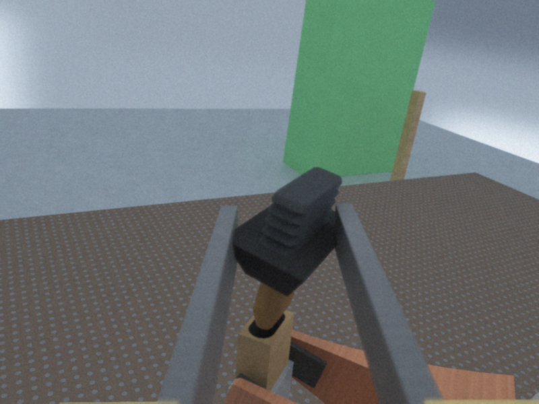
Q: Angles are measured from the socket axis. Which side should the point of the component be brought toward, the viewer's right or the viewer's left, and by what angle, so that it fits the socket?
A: The viewer's right, 10°

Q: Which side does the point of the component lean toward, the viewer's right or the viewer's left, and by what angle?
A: The viewer's left, 10°

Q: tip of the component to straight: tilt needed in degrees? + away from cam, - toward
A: -4°

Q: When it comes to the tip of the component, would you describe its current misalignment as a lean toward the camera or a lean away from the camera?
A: Away

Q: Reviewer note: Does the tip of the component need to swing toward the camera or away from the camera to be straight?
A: The tip needs to swing 4° toward the camera.

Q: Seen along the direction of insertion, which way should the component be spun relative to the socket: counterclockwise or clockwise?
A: It should be spun counterclockwise.

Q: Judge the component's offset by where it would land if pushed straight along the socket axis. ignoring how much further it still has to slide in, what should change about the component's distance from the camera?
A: make it farther

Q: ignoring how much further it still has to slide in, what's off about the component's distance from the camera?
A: it's too close

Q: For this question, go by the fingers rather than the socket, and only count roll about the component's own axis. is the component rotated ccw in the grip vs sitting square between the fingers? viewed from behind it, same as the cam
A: no
